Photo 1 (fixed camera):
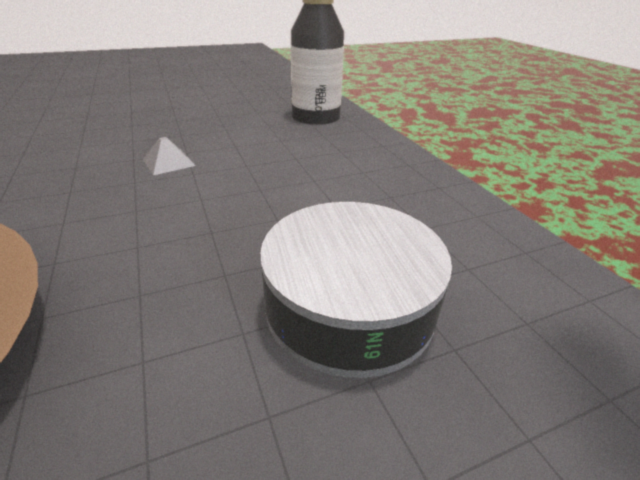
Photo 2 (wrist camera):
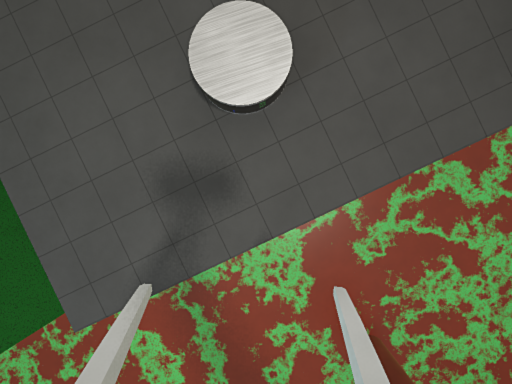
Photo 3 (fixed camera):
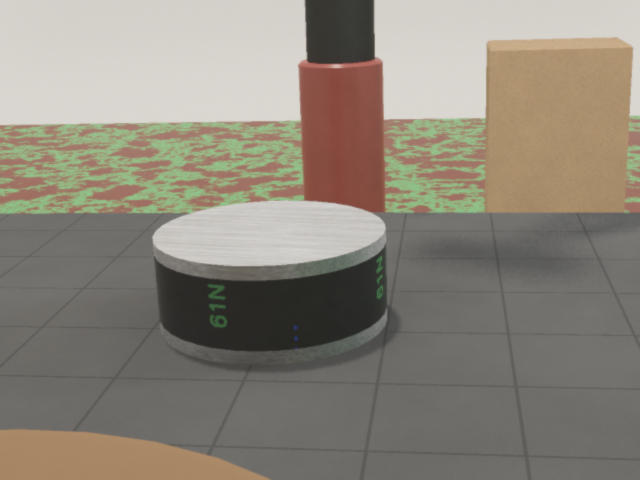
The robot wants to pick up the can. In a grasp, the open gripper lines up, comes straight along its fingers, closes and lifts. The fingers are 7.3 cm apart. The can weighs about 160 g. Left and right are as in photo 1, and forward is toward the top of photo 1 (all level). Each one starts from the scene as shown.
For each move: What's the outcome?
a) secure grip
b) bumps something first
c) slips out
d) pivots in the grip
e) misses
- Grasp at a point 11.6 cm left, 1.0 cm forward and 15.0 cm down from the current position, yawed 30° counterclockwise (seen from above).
c
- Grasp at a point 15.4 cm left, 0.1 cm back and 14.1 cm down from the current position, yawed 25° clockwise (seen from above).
b
